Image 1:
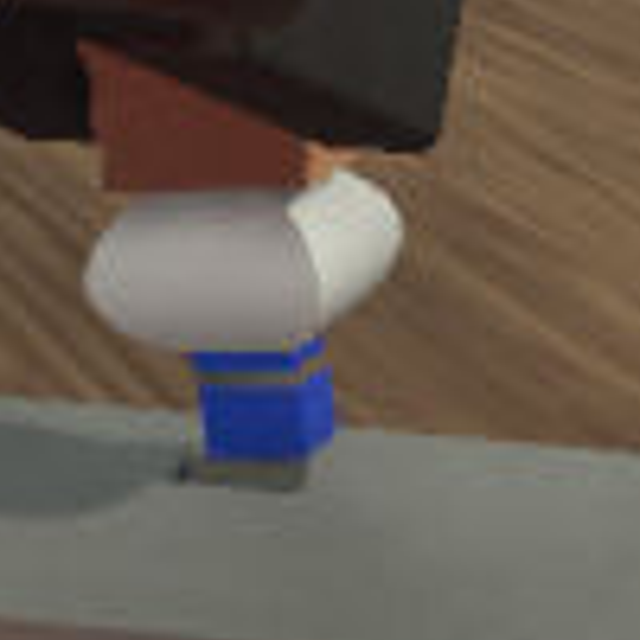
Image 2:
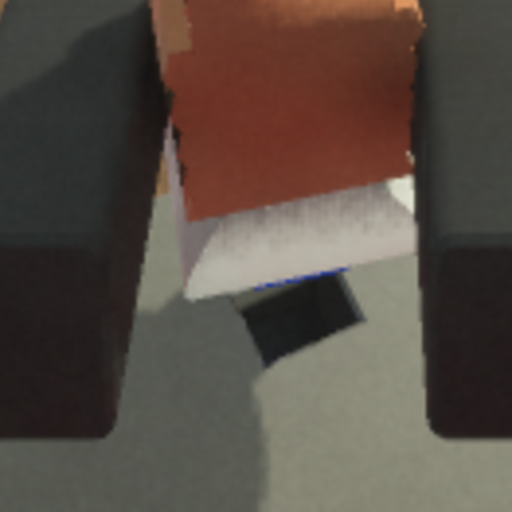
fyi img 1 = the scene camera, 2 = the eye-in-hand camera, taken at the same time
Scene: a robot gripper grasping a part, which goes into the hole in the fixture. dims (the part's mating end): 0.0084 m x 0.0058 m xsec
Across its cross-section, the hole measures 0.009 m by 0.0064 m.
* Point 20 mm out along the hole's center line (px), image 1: x=247, y=218
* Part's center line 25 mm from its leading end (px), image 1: x=224, y=130
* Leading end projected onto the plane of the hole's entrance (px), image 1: x=273, y=458
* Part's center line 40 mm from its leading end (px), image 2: x=283, y=20
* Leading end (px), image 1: x=273, y=446
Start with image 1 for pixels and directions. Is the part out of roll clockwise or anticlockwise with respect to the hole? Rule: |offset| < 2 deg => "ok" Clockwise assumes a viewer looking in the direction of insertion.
Clockwise
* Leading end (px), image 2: x=296, y=248
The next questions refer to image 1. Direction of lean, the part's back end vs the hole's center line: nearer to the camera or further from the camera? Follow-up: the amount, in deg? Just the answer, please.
Further, 1.2 deg
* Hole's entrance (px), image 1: x=239, y=473
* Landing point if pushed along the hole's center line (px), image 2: x=294, y=253
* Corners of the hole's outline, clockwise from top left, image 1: x=188, y=455, x=304, y=466, x=292, y=491, x=173, y=480
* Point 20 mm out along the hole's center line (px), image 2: x=332, y=189
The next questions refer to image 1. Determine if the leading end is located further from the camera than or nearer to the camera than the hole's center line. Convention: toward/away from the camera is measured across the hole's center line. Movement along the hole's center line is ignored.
Further
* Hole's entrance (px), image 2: x=297, y=306
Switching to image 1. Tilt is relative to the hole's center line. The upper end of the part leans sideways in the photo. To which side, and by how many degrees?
Left, 10.2°
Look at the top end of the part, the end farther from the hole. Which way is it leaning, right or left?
Left
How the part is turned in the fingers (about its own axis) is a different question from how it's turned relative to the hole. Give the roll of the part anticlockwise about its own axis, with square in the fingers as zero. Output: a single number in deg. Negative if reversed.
+12.2
